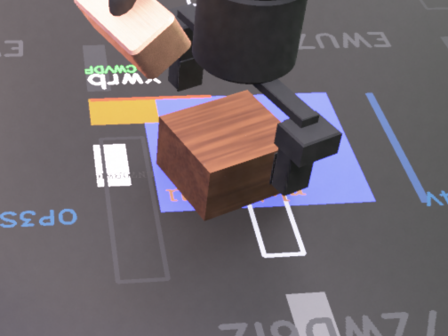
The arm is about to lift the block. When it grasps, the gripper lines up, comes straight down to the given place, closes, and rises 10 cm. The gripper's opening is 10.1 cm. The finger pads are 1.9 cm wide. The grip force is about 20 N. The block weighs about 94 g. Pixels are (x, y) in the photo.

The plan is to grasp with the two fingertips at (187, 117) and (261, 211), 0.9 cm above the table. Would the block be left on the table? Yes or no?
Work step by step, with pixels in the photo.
Way in: clear.
The fingers overlap it by 3.0 cm from their tips.
Width at the pads: 6.1 cm
Once gripped, the pads press on it head-on.
Weight: about 94 g
Center of mass: (226, 153), 0.0 cm horizontally from the middle of where it's gripped
The pads can hold that.
Answer: No
